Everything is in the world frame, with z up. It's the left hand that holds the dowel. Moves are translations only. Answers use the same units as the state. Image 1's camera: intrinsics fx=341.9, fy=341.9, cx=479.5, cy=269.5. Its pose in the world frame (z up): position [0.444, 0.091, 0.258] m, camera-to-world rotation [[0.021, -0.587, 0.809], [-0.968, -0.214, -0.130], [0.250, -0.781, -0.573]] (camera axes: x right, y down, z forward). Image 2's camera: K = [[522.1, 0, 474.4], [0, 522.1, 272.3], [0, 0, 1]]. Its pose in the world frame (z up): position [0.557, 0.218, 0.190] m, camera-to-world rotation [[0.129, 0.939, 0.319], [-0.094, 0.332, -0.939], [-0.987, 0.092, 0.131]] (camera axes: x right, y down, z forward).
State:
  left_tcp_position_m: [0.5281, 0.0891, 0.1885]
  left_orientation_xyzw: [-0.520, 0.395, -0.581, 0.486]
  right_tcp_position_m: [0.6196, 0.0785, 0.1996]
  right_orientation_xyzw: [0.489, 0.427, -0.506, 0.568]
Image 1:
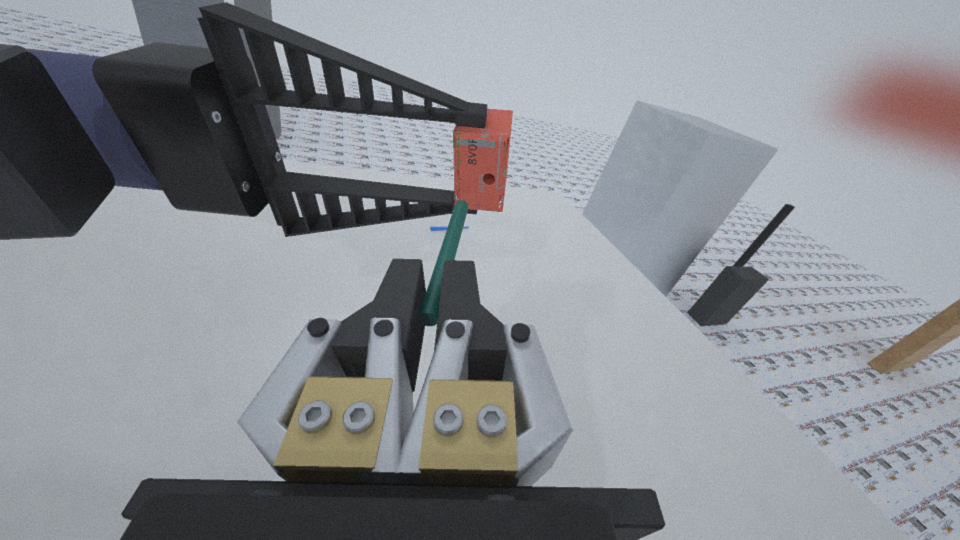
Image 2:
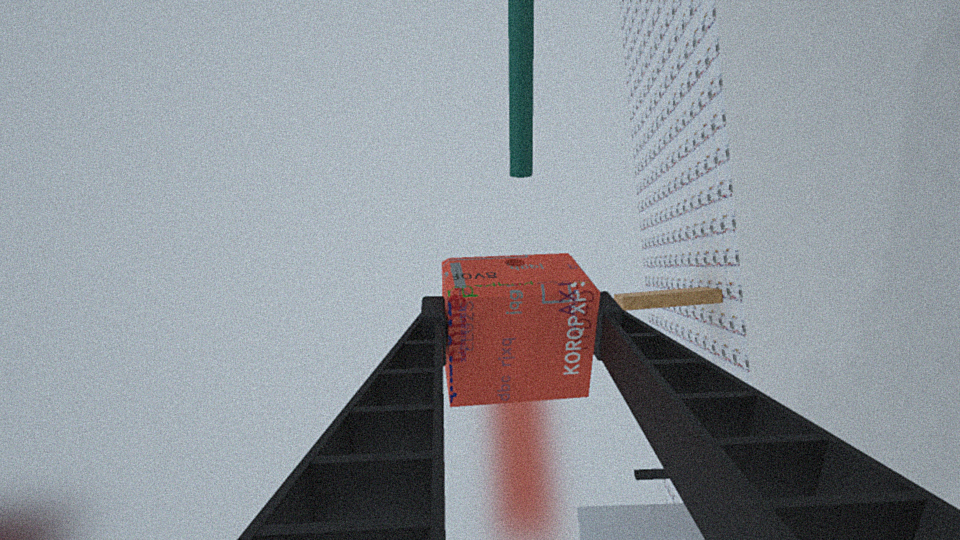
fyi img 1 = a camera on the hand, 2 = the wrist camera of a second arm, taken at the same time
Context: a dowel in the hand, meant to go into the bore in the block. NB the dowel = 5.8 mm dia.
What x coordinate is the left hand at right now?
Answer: 0.5281
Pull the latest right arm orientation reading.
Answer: [0.489, 0.427, -0.506, 0.568]
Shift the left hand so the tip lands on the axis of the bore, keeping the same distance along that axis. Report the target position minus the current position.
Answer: [-0.0007, -0.0089, 0.0006]
